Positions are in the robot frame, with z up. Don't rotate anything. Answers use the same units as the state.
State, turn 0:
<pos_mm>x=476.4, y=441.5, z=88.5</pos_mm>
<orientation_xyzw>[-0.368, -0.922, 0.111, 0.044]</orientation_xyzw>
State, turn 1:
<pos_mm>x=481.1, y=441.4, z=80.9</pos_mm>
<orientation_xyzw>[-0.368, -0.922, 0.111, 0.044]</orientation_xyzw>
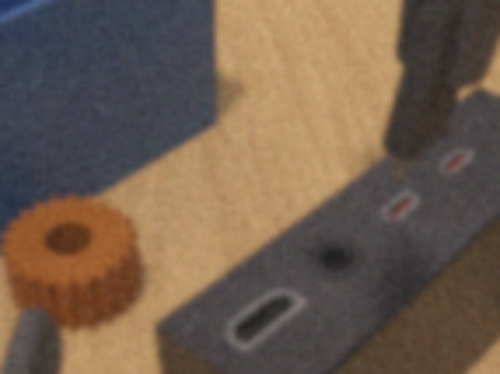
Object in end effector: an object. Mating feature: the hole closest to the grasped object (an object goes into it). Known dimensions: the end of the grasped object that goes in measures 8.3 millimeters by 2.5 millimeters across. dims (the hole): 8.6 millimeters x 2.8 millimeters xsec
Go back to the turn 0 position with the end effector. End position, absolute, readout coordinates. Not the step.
x=476.4, y=441.5, z=88.5

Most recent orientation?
[-0.368, -0.922, 0.111, 0.044]

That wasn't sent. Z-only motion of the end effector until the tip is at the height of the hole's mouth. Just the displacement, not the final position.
x=0.0, y=0.0, z=-9.6
